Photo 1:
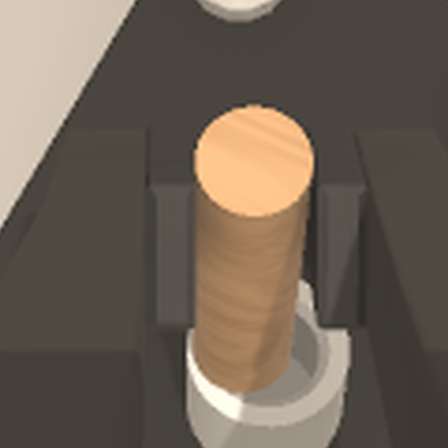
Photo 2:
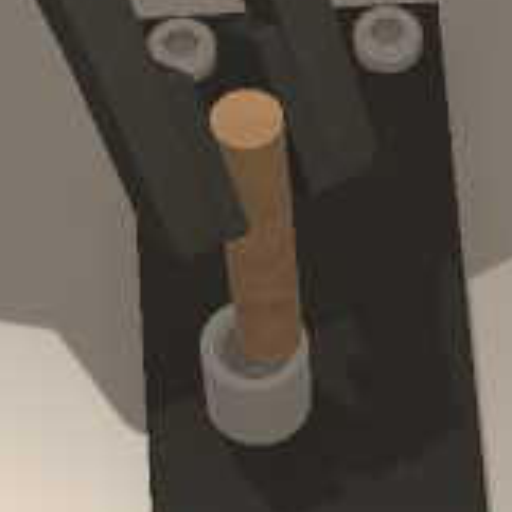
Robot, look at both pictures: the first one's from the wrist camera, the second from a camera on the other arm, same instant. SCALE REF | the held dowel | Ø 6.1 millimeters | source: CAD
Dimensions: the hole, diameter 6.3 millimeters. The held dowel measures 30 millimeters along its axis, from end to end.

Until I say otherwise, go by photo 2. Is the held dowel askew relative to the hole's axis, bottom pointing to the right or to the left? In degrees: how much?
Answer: 1 degree right
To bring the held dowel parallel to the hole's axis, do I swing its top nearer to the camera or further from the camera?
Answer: nearer
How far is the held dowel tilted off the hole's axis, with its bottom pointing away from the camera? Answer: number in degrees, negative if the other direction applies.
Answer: -2
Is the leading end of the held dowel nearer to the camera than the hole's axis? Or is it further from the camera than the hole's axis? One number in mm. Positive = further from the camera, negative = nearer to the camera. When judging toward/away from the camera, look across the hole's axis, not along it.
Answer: 0.6
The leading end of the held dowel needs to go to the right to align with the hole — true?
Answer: no
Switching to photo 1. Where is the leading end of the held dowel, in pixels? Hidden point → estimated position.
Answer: x=241, y=345
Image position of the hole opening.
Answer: x=268, y=349
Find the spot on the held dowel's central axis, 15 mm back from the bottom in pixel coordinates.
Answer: x=247, y=260
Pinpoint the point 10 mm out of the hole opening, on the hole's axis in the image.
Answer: x=272, y=287
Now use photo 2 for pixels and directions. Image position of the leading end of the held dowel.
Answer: x=269, y=335
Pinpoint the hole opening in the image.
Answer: x=254, y=344
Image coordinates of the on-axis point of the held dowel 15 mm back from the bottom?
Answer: x=258, y=232
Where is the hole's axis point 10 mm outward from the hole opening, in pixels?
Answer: x=248, y=280
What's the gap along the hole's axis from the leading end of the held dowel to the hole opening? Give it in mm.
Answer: 0.3 mm
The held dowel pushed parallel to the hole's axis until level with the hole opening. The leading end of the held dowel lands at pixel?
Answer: x=269, y=337
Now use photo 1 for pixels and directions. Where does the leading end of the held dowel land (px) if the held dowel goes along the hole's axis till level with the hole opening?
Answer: x=241, y=347
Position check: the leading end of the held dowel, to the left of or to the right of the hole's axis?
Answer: left
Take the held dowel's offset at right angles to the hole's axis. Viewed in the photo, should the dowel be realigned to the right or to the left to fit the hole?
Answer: Right
